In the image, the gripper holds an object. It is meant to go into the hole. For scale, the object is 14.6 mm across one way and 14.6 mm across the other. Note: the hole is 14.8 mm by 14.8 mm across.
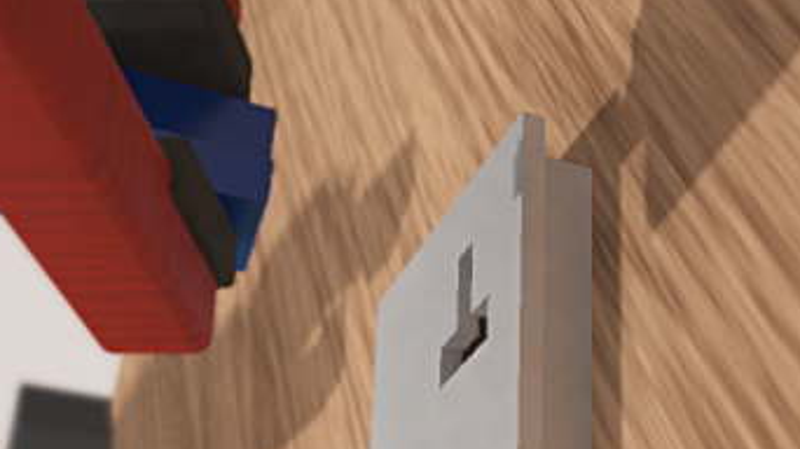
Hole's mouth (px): [464, 306]
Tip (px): [266, 179]
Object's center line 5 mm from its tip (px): [217, 167]
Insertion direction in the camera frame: [0.89, 0.14, 0.43]
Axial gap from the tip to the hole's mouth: 26 mm
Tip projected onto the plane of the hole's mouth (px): [493, 236]
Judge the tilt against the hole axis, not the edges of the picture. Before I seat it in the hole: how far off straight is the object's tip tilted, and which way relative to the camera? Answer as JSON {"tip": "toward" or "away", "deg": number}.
{"tip": "toward", "deg": 6}
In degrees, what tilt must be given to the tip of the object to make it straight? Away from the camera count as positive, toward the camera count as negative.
+6°
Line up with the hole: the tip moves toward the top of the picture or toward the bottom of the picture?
Down
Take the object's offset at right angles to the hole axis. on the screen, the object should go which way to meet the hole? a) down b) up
a
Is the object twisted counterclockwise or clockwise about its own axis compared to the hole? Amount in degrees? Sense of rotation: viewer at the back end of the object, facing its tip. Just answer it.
0°
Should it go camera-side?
No.
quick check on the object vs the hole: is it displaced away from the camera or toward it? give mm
toward the camera, 5 mm
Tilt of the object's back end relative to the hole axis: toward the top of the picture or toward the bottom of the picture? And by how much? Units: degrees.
0°
